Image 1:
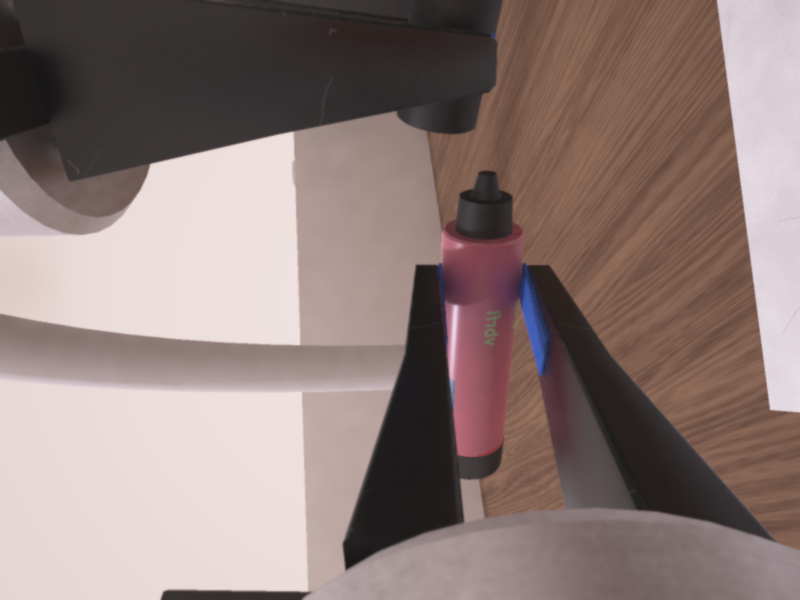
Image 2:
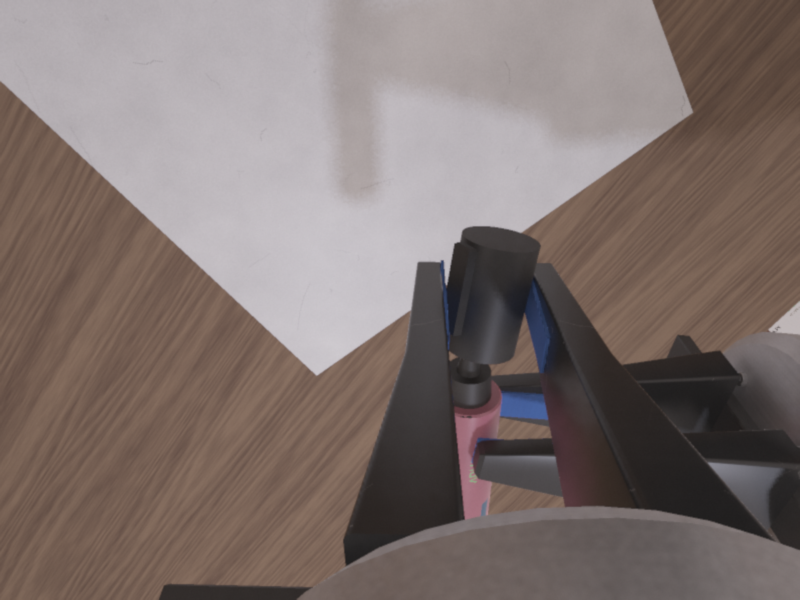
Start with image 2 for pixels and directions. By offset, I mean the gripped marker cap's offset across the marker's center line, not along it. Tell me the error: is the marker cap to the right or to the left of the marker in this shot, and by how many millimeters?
To the right, 2.0 millimeters
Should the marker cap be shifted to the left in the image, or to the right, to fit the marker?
It should be shifted to the left.
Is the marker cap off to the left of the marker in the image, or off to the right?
It's off to the right.
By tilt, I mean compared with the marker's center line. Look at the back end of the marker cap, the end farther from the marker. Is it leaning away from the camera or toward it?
Away
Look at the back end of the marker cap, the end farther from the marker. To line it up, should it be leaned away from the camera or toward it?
Toward it
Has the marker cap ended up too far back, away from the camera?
No
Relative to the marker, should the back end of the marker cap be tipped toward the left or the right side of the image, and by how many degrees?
Toward the left side, 6 degrees
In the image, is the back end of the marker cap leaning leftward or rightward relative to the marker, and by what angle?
Rightward, 6°
